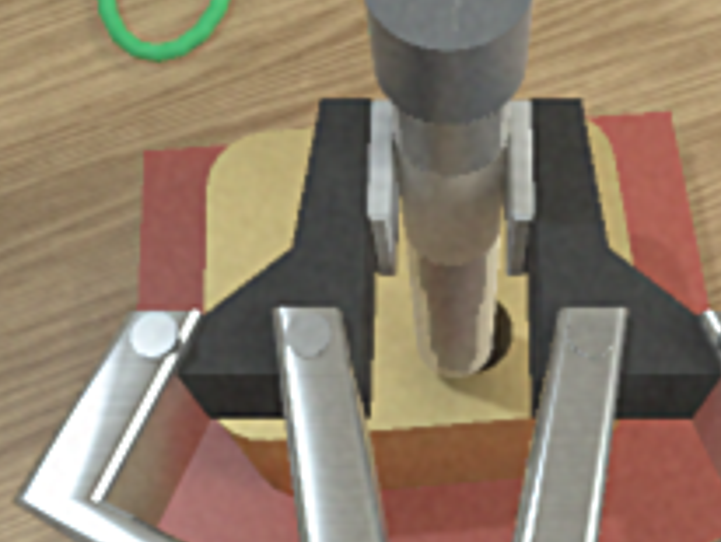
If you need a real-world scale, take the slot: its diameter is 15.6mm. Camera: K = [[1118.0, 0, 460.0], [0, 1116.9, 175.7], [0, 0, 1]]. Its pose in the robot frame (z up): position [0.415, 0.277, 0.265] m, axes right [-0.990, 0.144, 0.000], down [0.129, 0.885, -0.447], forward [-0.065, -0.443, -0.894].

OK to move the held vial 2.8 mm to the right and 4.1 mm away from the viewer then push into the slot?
Yes. It's already straight, so go ahead.
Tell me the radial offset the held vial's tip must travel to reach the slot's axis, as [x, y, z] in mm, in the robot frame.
[-3.4, -3.6, 0.0]
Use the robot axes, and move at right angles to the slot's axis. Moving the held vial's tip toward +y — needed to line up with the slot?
No
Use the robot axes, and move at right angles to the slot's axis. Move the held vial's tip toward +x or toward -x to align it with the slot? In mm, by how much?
3.4 mm -x
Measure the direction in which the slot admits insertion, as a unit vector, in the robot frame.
[0.00, 0.00, -1.00]
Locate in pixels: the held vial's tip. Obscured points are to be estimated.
[454, 342]
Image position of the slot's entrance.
[470, 331]
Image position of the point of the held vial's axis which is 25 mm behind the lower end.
[453, 291]
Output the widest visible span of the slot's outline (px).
86
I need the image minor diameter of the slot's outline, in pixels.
82
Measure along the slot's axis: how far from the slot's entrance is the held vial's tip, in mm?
5.9 mm
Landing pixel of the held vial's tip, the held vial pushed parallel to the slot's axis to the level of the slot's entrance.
[454, 353]
